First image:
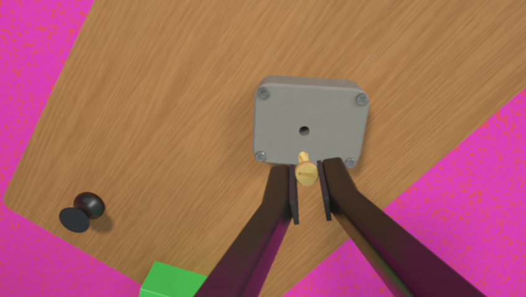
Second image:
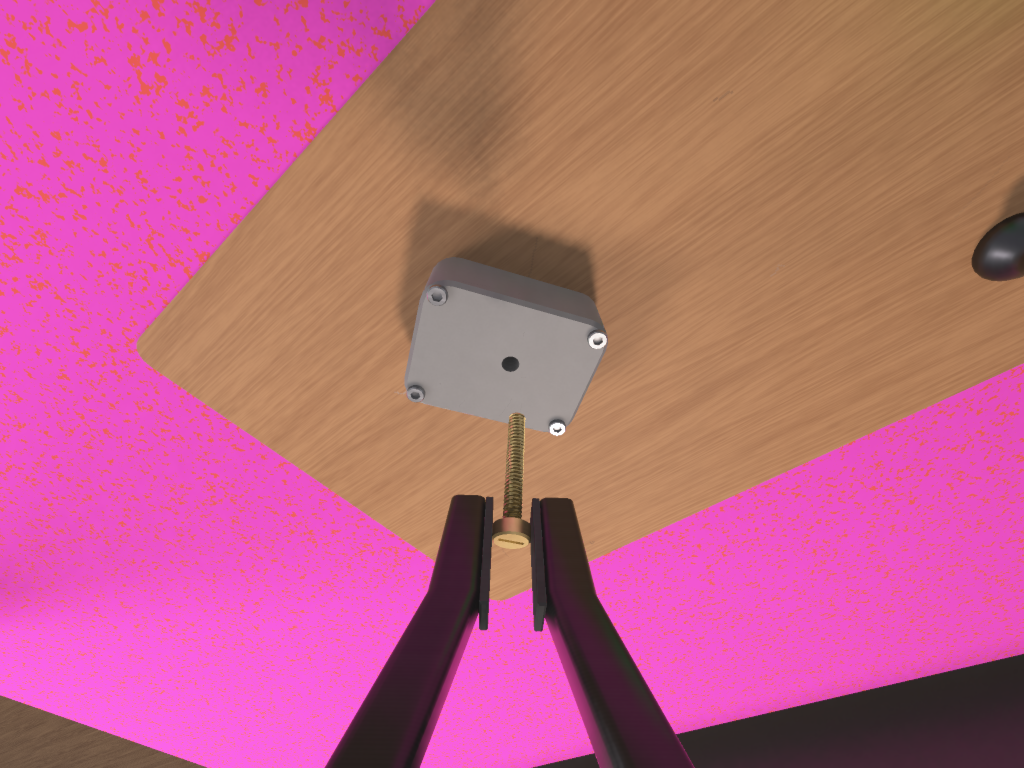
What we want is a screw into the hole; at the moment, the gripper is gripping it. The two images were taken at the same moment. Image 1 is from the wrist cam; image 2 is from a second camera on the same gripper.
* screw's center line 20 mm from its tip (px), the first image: (304, 164)
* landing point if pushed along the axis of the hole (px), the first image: (301, 133)

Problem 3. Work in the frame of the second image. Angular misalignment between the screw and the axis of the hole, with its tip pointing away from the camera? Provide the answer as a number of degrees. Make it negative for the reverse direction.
-14

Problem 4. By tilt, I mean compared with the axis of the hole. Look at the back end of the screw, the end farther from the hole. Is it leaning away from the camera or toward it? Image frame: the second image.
Away
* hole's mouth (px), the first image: (304, 131)

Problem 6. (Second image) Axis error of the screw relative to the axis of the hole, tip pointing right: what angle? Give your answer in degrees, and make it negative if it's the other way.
3

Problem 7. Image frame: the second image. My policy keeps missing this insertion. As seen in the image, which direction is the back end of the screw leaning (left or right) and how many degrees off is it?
Left, 3 degrees
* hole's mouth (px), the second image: (510, 364)
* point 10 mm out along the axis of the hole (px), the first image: (305, 137)

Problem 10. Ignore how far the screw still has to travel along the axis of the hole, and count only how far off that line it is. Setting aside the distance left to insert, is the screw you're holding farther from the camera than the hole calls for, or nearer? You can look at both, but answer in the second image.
Nearer

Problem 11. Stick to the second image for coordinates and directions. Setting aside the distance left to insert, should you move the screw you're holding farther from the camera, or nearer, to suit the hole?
Farther
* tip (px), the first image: (303, 156)
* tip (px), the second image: (517, 417)
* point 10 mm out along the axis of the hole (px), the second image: (510, 379)
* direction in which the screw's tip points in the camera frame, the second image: [0.05, -0.74, 0.68]
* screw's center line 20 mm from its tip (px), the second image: (514, 475)
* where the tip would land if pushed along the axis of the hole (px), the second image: (516, 361)

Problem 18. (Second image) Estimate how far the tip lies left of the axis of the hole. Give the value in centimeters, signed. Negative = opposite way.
-0.21

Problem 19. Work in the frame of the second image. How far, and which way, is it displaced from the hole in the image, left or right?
2.1 mm right

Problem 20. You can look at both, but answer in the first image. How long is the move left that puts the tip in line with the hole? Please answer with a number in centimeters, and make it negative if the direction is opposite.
-0.20
